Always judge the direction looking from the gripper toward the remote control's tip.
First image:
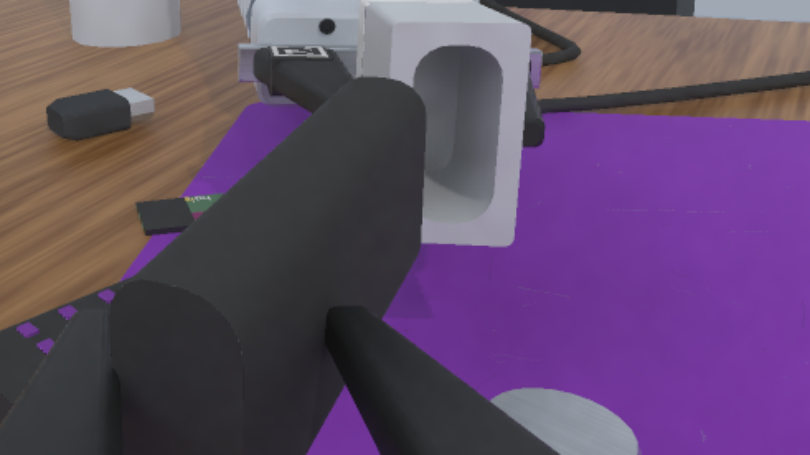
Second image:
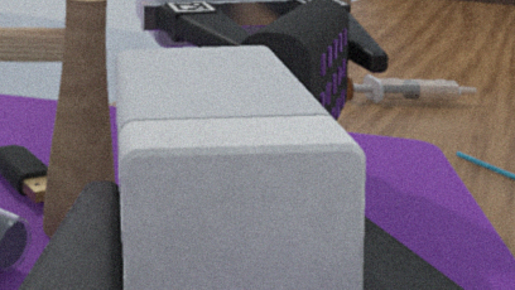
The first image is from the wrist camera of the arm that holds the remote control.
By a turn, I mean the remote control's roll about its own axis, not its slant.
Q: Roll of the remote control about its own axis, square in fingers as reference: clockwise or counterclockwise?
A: Counterclockwise
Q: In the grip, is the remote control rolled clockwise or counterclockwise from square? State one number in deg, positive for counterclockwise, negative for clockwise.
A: +2
